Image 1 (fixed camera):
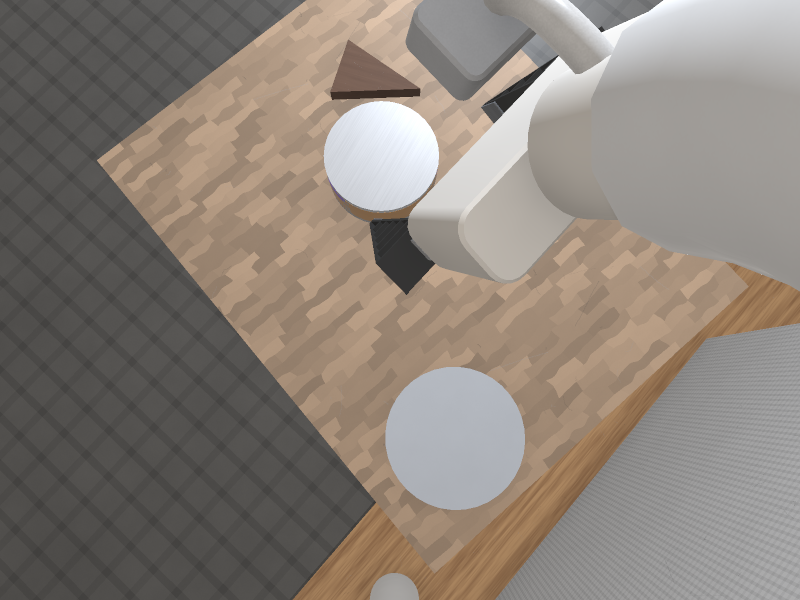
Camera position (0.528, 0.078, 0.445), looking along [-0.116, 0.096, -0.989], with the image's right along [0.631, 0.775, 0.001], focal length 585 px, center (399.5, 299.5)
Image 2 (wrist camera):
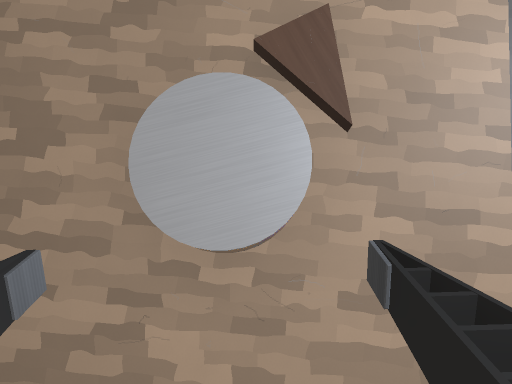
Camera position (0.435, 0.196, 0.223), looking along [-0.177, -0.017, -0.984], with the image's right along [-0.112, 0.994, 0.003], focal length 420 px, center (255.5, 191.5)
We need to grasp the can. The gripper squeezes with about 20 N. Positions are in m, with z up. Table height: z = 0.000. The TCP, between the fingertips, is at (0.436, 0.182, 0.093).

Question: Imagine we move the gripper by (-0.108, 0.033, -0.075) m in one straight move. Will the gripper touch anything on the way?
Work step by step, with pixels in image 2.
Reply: Path of the gripper's tip: (206, 265) to (312, 66)
Height above the table: 0.093 m to 0.018 m
After 0.100 m, a finger hits the can at (185, 117).
Answer: Yes
